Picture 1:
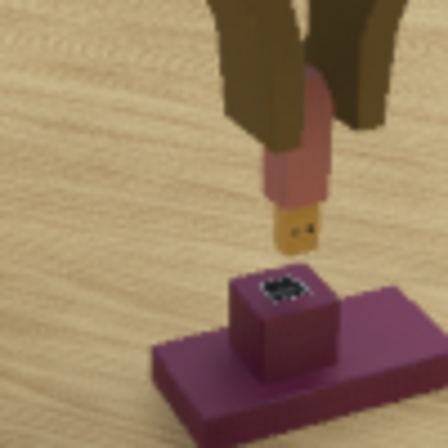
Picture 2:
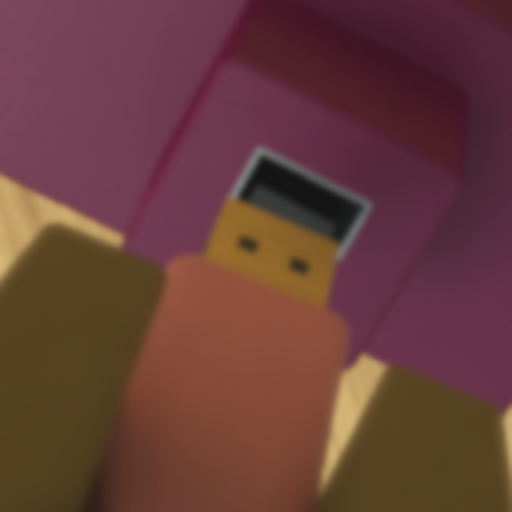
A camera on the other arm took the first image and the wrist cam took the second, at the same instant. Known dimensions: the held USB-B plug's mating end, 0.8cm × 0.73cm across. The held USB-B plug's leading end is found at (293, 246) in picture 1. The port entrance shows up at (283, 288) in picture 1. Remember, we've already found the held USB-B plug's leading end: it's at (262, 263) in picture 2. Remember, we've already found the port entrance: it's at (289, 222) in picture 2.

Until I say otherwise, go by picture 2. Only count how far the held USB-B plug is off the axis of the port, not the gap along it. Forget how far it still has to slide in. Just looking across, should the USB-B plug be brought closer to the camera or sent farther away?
farther away

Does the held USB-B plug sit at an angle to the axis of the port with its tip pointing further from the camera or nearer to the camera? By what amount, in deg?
0°

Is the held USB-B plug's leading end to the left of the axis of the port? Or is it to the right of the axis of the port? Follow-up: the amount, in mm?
1.0 mm left

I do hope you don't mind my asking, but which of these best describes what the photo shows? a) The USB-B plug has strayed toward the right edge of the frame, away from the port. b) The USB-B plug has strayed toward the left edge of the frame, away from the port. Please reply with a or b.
b
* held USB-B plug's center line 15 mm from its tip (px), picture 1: (295, 183)
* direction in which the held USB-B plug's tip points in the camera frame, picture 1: [0.01, 0.82, 0.57]
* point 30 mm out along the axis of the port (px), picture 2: (231, 437)
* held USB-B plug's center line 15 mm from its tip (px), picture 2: (229, 372)
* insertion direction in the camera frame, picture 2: [-0.02, -0.34, 0.94]
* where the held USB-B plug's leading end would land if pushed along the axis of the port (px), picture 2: (281, 197)
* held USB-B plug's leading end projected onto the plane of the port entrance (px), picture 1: (292, 290)
